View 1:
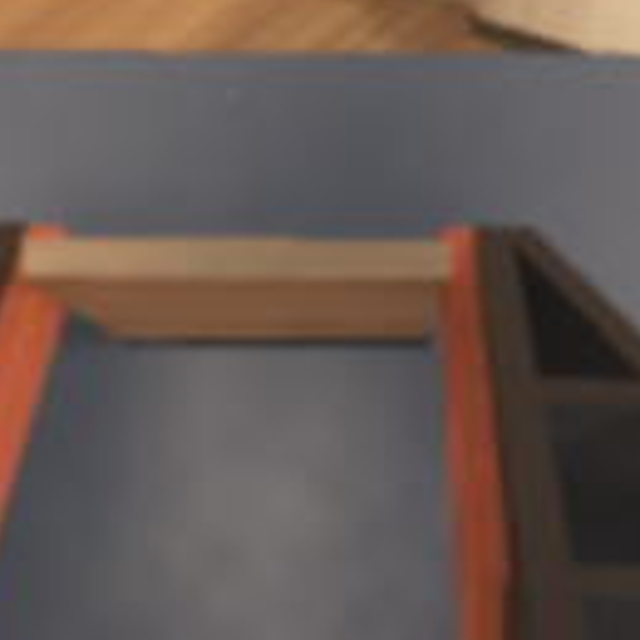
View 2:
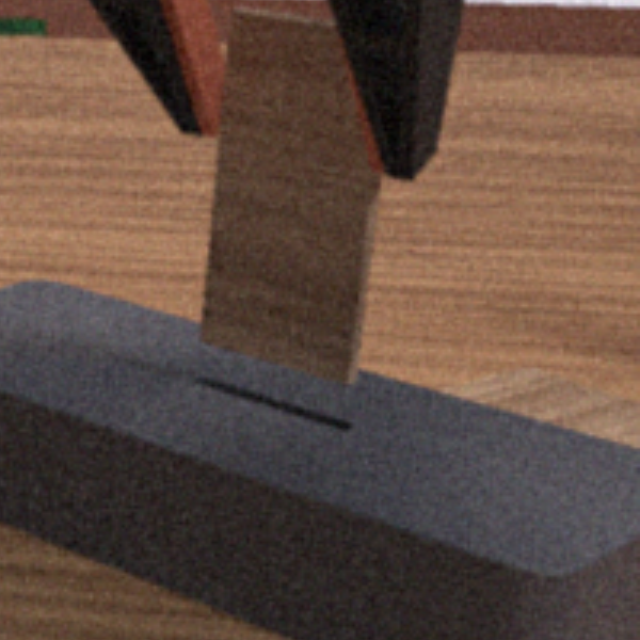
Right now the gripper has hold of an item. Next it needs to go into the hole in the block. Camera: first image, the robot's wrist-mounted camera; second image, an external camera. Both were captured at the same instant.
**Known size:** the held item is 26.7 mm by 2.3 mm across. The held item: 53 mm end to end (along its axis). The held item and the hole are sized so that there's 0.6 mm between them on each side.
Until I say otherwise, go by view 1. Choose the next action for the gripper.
It's lined up and straight, so guide it straight in.
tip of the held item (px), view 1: (273, 323)
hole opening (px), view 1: (276, 326)
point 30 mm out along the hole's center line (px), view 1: (259, 294)
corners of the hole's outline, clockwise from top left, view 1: (122, 306), (431, 308), (431, 347), (121, 345)
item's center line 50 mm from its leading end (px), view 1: (238, 264)
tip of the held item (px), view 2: (275, 361)
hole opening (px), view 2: (271, 403)
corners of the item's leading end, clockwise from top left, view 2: (199, 342), (207, 339), (356, 382), (347, 386)
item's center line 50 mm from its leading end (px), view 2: (310, 43)
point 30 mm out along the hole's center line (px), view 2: (292, 218)
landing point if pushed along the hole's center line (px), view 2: (270, 403)
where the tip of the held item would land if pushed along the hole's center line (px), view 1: (276, 329)
